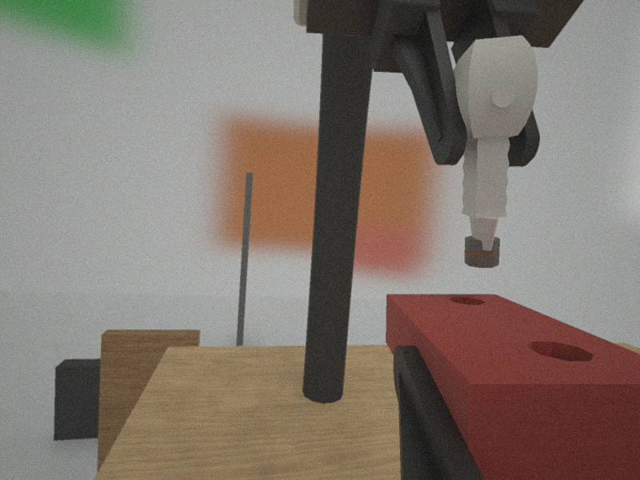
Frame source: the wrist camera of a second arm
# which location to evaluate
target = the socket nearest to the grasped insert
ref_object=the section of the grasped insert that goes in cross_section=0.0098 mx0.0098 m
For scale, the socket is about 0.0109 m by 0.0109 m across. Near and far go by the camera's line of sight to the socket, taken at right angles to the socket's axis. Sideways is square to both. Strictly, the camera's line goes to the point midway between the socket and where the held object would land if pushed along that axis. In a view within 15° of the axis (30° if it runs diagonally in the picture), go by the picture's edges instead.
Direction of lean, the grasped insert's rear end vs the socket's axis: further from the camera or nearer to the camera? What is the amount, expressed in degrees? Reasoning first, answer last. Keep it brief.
If it were straight, the grasped insert would be seen about 84° from end-on
It's seen about 76° from end-on
Its rear end leans 84 - 76 = 8° nearer to the camera, so its tip points further from the camera
Final answer: Nearer, 8°
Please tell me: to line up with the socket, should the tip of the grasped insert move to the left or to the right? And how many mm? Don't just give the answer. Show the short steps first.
Tip at (481, 264), socket at (466, 300)
Gap along the axis ≈ 12.3 mm
Pushed straight in, it lands at (480, 300)
Its miss has a component of 13.5 px to the right
Scale that way ≈ 3.24 px/mm
Offset = 13.5 / 3.24 = 4.2 mm
Final answer: Left, 4.2 mm
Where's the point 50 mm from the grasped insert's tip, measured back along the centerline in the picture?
(485, 109)
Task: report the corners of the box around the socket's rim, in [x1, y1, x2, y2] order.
[448, 297, 485, 304]
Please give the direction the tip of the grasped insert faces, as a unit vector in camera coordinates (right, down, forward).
[0.05, 0.98, 0.17]
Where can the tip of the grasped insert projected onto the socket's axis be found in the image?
(467, 264)
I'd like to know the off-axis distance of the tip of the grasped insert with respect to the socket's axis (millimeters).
4.8 mm
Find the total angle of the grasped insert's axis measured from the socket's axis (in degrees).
7°
